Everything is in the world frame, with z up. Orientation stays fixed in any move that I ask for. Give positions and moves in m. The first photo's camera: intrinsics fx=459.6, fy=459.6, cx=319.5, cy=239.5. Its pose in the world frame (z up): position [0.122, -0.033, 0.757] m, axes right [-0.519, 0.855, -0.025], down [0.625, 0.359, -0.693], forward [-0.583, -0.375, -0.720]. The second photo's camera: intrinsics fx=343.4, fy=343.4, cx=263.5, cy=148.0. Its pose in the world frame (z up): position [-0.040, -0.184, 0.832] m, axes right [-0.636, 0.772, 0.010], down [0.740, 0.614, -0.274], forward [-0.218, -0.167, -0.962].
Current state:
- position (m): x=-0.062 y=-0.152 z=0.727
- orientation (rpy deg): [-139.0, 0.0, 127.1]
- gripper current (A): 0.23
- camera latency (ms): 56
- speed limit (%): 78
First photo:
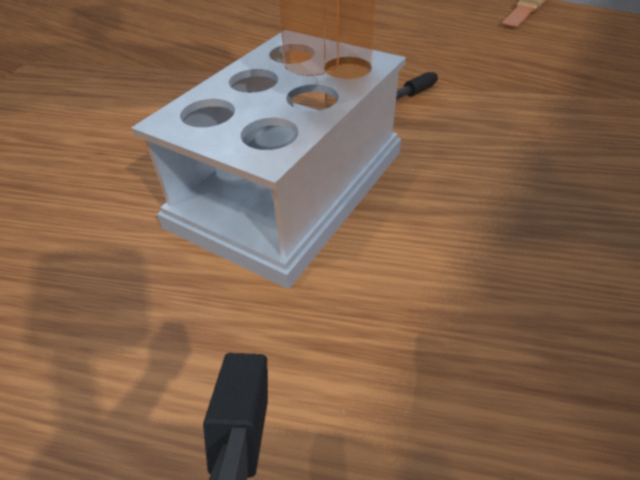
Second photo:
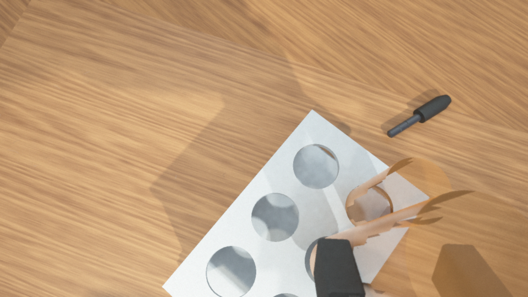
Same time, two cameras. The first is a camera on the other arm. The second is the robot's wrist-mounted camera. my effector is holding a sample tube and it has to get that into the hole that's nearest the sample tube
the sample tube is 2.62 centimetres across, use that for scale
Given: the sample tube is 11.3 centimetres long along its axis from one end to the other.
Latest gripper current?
0.23 A
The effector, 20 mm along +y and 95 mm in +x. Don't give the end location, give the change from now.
x=0.095 y=0.020 z=0.000
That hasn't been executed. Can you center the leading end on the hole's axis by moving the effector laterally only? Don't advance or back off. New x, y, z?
x=-0.062 y=-0.152 z=0.727
